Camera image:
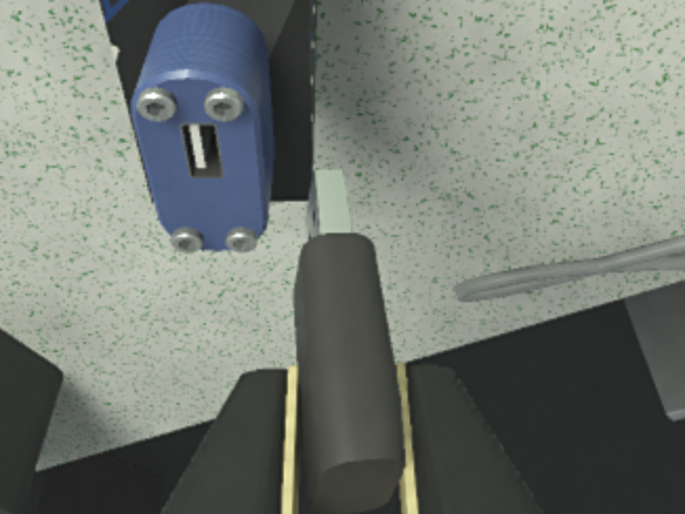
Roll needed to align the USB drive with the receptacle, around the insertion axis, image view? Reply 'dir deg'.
ccw 7

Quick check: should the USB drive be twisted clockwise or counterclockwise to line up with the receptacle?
counterclockwise

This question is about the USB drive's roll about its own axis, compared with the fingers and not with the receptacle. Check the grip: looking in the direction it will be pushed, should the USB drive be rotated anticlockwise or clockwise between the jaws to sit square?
It should be rotated anticlockwise between the jaws.

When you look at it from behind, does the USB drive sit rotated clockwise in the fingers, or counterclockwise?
clockwise

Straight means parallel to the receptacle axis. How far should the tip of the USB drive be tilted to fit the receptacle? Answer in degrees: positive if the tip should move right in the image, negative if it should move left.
+6°

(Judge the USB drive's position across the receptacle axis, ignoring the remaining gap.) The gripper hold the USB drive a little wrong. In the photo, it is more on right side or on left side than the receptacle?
Right side
